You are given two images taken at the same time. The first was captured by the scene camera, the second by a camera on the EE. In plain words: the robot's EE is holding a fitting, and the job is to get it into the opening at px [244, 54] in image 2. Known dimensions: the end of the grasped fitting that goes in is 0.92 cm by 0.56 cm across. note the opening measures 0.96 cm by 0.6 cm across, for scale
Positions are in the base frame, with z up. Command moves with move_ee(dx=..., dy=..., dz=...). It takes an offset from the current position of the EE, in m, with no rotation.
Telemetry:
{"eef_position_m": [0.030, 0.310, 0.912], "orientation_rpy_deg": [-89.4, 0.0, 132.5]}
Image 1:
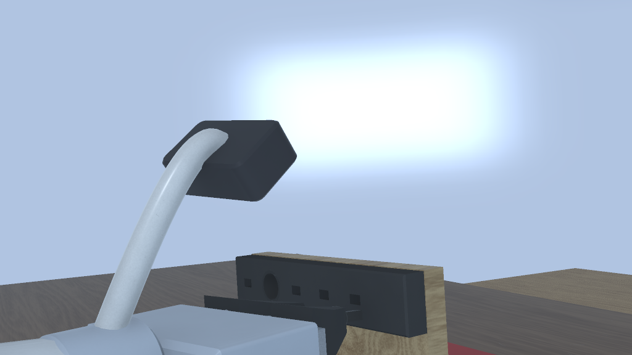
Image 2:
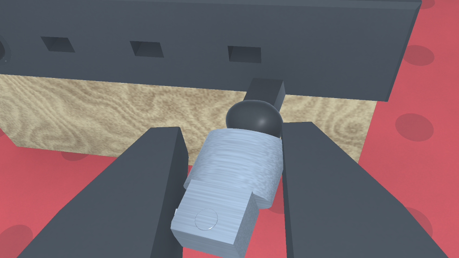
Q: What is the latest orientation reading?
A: [-89.4, 0.0, 132.5]
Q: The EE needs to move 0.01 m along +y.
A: move_ee(dx=0.000, dy=0.010, dz=0.000)
